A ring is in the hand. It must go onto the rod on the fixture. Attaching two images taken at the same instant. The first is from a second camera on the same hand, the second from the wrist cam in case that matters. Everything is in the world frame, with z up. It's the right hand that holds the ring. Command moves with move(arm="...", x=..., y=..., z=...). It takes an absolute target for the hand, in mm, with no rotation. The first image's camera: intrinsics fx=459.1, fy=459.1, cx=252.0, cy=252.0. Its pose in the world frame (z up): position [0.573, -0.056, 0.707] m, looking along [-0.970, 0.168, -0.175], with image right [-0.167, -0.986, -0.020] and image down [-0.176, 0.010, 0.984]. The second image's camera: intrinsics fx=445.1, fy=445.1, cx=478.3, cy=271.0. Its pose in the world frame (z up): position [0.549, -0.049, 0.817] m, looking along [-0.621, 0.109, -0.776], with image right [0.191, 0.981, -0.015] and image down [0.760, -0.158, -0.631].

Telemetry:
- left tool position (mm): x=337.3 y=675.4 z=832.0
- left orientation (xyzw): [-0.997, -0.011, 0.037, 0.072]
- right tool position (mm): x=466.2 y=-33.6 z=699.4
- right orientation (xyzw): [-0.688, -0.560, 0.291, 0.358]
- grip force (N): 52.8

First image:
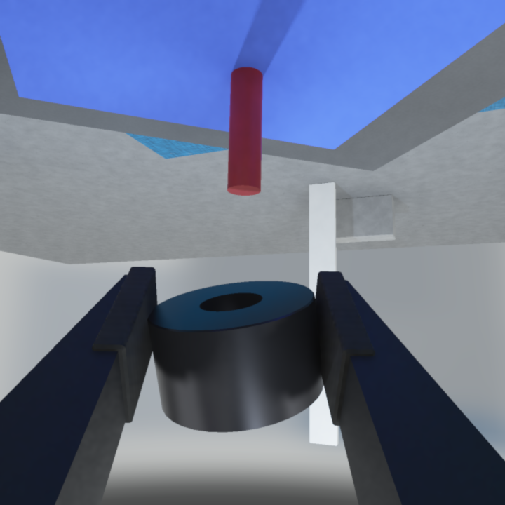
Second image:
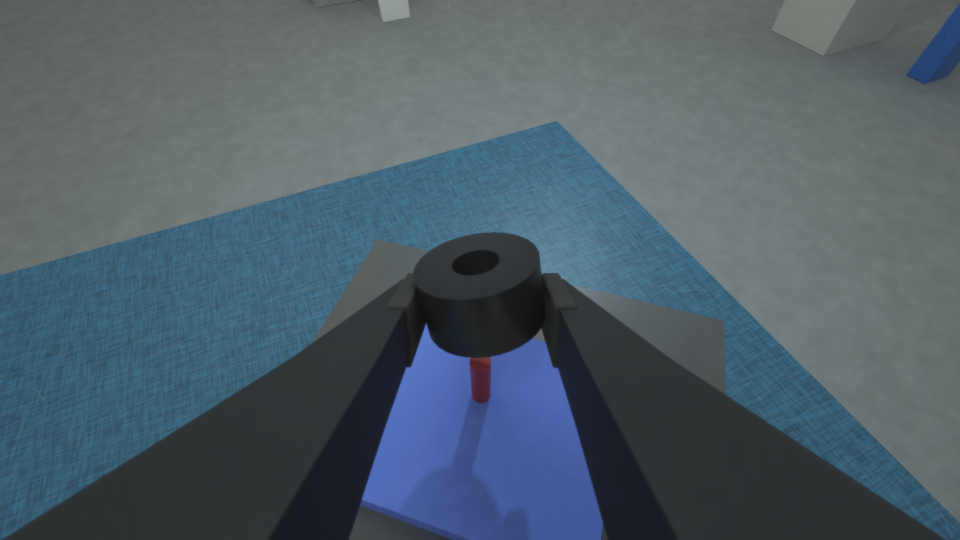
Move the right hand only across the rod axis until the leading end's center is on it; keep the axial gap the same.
move(arm="right", x=467.5, y=-36.2, z=699.4)
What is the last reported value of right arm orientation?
[-0.688, -0.560, 0.291, 0.358]
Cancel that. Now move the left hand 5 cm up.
move(arm="left", x=337.3, y=675.4, z=882.0)
